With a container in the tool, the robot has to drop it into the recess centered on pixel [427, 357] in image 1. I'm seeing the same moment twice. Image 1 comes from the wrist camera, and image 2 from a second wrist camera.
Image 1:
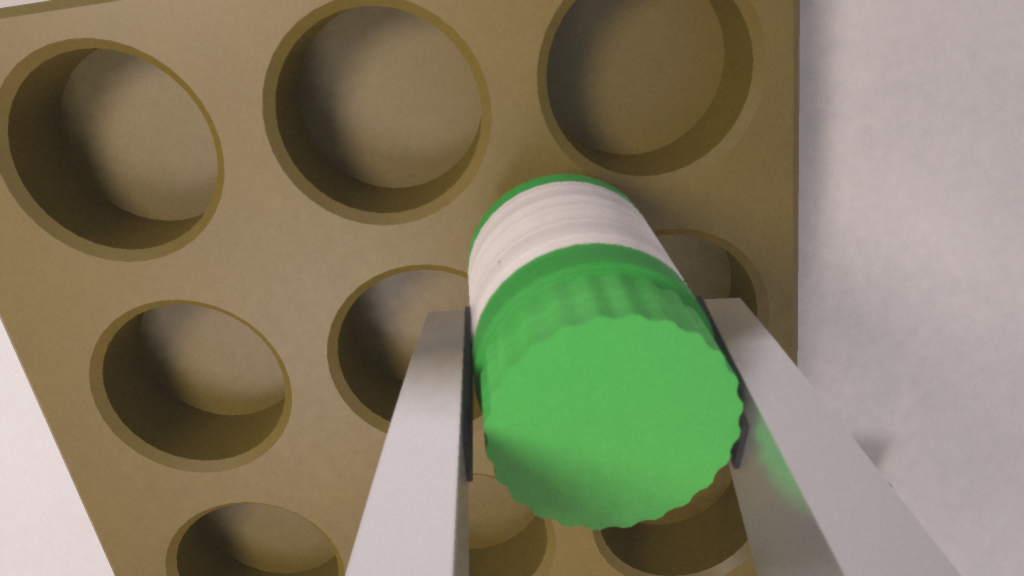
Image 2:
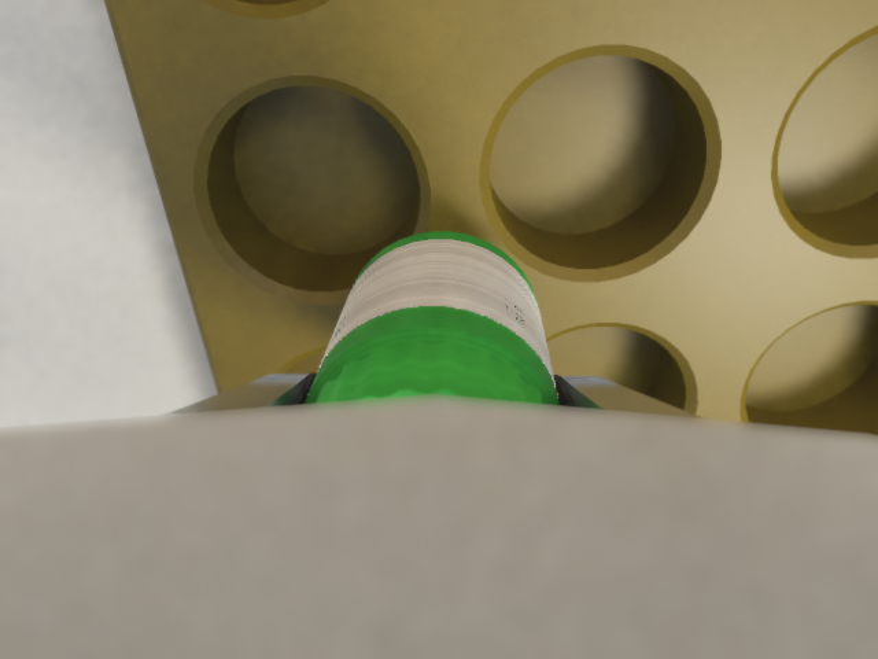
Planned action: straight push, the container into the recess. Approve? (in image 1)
Not yet. Swing the container's back end 3 degrees left and 3 degrees toward the camera, pivoting on its leading end. Move the container 27.6 mm left and 27.2 mm away from the camera. Then slide it straight in.

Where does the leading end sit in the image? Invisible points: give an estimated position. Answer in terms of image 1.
(559, 259)

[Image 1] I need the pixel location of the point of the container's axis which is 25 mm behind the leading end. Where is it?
(578, 318)

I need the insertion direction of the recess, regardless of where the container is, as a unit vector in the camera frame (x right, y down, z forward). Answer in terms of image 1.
[-0.03, -0.39, 0.92]

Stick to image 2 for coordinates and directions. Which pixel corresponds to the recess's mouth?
(599, 173)

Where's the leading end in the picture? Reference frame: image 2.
(442, 319)

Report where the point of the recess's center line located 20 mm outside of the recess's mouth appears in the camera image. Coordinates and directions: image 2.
(624, 207)

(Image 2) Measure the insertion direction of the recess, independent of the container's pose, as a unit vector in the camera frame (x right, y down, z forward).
[0.00, -0.47, 0.88]

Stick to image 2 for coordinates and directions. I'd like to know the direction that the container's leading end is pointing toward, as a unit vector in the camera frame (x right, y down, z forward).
[0.04, -0.42, 0.90]

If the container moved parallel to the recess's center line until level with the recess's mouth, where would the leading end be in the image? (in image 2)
(442, 297)

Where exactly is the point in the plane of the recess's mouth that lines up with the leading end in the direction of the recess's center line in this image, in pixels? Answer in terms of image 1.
(555, 242)

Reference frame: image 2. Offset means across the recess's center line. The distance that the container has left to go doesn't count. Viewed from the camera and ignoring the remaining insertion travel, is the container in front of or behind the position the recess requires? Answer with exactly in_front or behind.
behind

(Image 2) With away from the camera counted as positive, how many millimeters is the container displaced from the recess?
15.8 mm
